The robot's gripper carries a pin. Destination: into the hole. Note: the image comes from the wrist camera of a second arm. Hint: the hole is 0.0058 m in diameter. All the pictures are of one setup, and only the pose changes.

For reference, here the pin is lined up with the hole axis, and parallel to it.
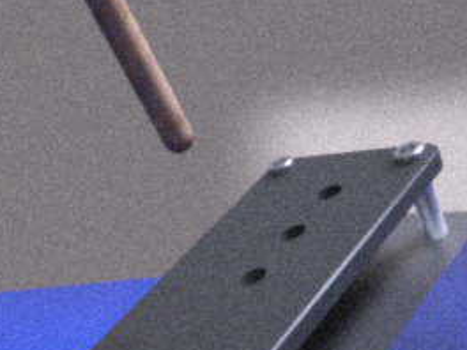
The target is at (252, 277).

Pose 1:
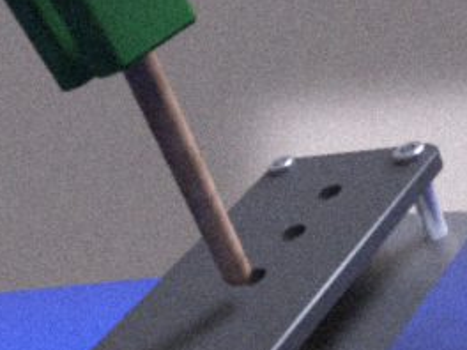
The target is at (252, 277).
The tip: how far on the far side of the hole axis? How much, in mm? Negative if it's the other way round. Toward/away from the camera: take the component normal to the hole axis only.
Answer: -6
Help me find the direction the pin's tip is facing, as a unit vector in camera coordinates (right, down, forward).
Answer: [0.34, 0.66, 0.67]

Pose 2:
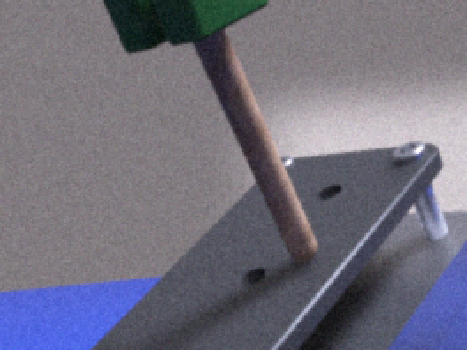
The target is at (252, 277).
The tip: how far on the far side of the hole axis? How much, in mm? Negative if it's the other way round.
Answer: -4
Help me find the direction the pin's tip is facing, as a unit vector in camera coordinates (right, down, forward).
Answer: [0.41, 0.71, 0.57]
